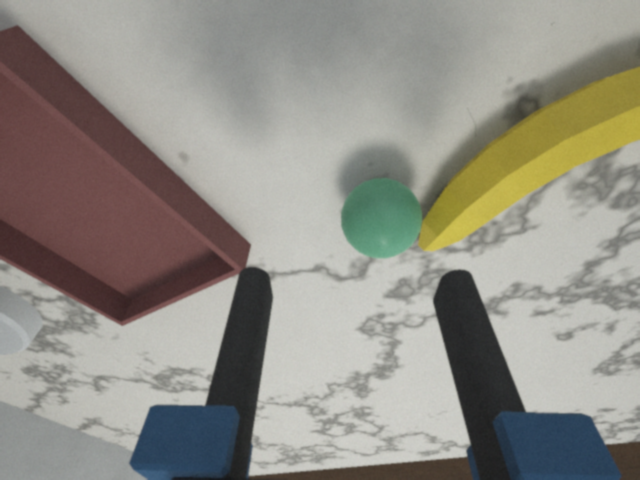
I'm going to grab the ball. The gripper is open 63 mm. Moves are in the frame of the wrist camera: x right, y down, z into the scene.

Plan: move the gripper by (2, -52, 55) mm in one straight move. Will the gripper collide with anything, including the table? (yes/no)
yes

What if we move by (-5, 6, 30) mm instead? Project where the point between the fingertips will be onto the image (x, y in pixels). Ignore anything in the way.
(337, 292)

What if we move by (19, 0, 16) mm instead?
(394, 282)

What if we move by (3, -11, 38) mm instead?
(352, 254)

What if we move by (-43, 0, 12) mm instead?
(248, 283)
